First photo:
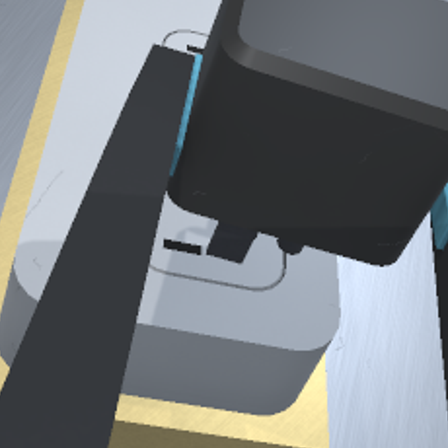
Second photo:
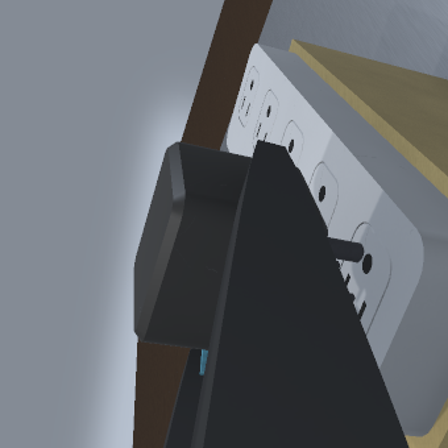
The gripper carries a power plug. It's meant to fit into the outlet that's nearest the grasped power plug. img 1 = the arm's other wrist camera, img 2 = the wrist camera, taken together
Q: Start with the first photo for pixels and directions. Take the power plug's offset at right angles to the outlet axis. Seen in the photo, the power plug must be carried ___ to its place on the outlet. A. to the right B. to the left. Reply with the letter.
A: B
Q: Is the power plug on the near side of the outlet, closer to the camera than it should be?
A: Yes
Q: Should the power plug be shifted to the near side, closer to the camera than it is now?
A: No
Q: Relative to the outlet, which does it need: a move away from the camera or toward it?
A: away
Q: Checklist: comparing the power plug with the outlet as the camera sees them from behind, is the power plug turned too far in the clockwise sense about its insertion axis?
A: Yes
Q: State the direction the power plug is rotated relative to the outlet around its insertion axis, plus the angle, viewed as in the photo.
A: clockwise, 5°
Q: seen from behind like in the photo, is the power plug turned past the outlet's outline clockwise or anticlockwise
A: clockwise
